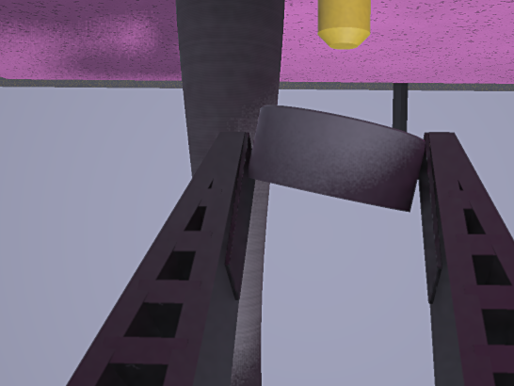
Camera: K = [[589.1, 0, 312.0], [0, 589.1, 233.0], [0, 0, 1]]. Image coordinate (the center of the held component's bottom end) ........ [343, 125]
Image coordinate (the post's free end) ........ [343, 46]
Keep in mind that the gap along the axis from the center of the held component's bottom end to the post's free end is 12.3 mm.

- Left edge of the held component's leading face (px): [261, 108]
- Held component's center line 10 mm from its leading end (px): [331, 181]
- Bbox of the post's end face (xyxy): [329, 42, 358, 49]
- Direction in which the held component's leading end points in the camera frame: [0.21, -0.97, -0.09]
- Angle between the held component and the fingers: 41.8 degrees
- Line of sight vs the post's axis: 77.3 degrees
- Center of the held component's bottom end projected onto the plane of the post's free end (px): [344, 53]
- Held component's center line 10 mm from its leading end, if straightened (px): [342, 183]
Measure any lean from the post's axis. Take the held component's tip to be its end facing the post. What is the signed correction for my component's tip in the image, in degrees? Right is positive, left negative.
-11.7°
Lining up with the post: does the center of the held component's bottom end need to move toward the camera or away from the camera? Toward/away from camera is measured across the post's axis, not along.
Toward
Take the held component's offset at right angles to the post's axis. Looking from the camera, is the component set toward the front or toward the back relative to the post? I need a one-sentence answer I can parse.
It is set toward the back.
